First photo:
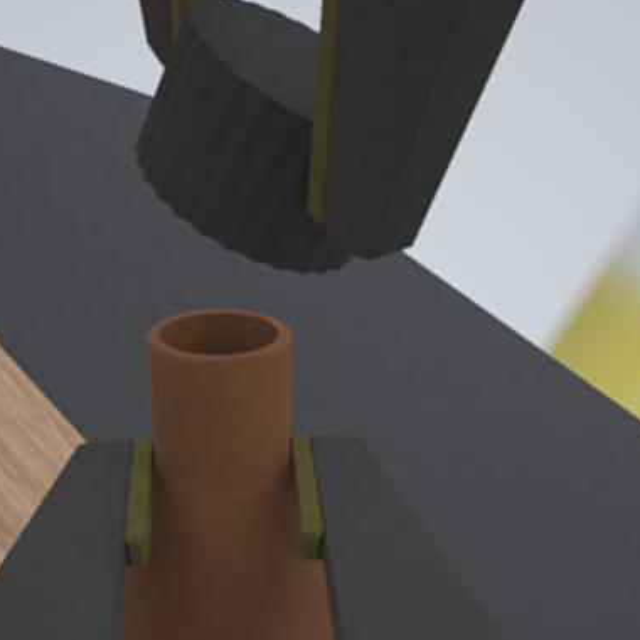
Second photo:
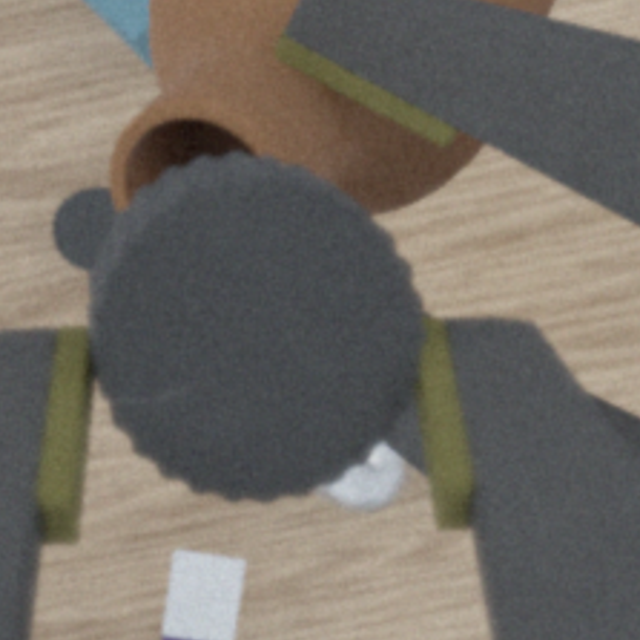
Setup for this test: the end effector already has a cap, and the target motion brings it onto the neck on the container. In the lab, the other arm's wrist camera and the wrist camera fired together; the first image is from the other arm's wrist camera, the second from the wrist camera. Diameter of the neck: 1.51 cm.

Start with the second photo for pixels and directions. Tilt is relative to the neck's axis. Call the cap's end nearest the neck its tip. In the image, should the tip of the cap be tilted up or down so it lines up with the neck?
up

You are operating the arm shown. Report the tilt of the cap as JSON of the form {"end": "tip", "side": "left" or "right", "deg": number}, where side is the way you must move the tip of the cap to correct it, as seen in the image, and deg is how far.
{"end": "tip", "side": "right", "deg": 25}

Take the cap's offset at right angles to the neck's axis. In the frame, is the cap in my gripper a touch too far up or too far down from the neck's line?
down

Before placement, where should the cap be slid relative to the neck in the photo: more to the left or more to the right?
It should be slid more to the left.

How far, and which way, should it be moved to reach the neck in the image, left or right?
8.3 mm left
